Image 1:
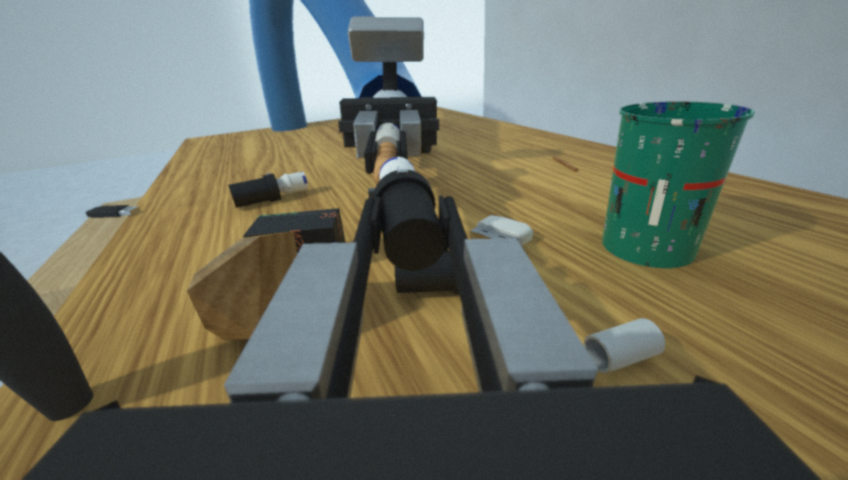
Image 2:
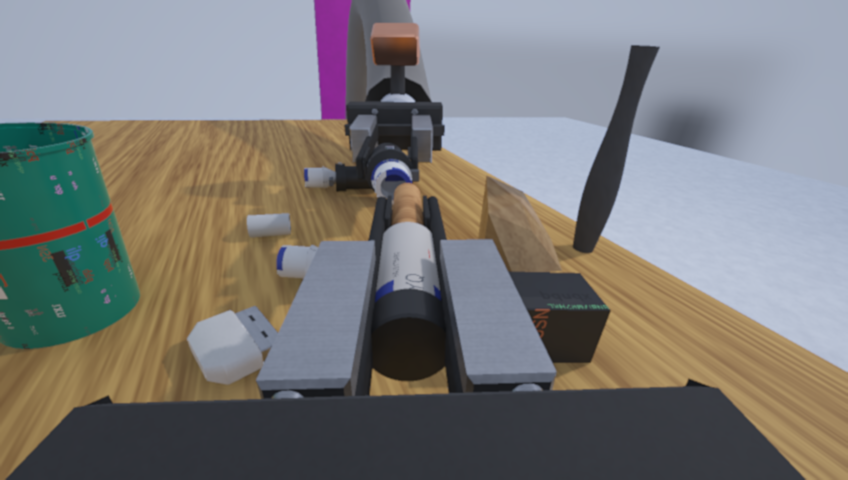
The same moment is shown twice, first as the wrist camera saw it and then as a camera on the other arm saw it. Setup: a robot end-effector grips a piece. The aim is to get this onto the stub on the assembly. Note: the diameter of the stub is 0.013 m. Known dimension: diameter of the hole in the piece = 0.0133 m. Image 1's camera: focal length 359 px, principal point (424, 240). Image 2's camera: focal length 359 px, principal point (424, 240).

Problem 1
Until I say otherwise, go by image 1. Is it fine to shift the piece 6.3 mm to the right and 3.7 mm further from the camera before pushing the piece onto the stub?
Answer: Not yet. That move goes the wrong way. Tilt the piece's back end 5.5° to the left and 2.6° nearer to the camera, pivoting on its leading end. Shift the piece 6.3 mm to the left and 3.7 mm further from the camera. Then push it straight on.
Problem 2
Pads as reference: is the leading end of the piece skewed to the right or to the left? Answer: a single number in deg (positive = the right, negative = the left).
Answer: -6.4
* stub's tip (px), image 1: (385, 178)
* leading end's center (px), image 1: (397, 174)
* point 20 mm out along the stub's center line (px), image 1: (383, 192)
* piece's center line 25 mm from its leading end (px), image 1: (402, 193)
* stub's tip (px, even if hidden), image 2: (407, 194)
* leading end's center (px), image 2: (393, 187)
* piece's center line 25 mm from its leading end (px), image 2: (391, 176)
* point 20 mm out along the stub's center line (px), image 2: (407, 182)
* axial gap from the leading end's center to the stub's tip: 1.4 mm
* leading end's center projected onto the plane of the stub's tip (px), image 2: (393, 188)
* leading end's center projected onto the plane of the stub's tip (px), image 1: (397, 173)
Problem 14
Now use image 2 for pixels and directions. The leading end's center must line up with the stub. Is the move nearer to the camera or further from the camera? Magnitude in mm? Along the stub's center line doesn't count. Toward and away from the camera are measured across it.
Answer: further, 2.7 mm
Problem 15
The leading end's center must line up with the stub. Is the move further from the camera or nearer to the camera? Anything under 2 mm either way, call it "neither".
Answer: further
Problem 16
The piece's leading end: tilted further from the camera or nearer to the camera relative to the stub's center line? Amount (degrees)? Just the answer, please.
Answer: nearer, 3.5°
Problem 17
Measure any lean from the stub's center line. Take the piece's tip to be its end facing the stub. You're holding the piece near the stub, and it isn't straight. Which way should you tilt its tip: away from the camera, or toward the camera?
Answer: away
